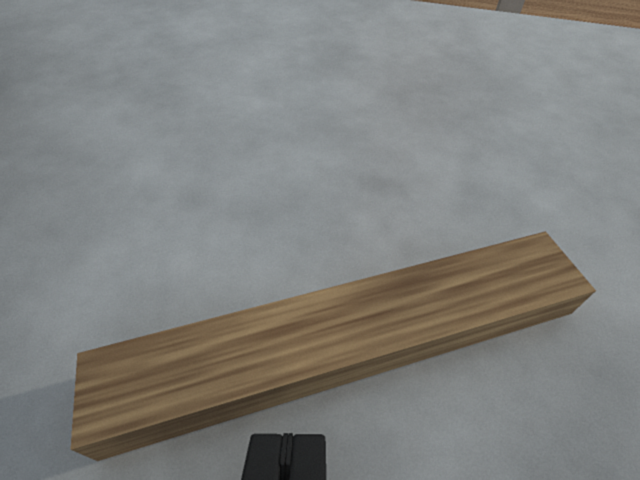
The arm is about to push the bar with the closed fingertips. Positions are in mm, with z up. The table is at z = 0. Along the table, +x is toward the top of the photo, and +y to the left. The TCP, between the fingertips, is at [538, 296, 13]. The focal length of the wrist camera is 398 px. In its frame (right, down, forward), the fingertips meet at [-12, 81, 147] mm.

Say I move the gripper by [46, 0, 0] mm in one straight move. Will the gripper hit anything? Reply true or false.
true

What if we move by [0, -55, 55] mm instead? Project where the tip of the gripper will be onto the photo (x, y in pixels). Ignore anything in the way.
[487, 419]
